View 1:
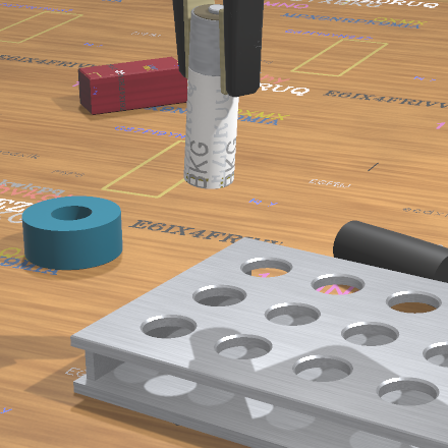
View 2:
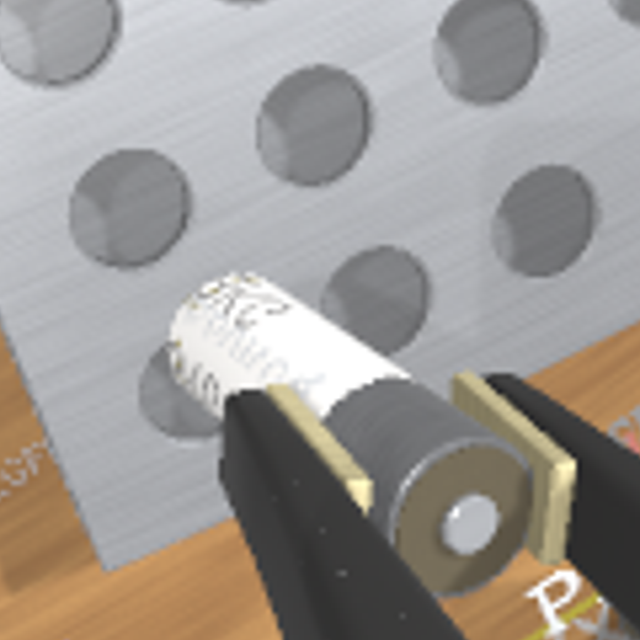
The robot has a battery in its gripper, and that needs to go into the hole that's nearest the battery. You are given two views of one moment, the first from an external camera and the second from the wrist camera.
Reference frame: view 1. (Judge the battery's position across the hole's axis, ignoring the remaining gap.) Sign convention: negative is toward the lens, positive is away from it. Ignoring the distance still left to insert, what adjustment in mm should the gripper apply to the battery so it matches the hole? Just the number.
3.8

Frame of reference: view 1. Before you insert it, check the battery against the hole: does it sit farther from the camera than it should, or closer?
Closer

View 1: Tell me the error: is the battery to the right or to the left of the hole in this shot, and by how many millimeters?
To the left, 2.1 millimeters

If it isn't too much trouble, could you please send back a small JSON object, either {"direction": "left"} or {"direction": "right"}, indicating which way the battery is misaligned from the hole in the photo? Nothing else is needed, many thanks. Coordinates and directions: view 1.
{"direction": "left"}

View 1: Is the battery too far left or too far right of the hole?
left

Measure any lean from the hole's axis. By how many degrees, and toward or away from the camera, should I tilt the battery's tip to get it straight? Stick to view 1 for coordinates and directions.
6.1 degrees, toward the camera.

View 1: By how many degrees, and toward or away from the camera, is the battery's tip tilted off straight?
6.1 degrees, away from the camera.

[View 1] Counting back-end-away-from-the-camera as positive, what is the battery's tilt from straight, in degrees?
-6.1 degrees

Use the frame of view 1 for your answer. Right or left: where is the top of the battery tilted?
right

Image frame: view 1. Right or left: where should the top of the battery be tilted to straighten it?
left

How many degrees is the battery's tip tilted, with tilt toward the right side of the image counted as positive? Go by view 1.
-4.3°
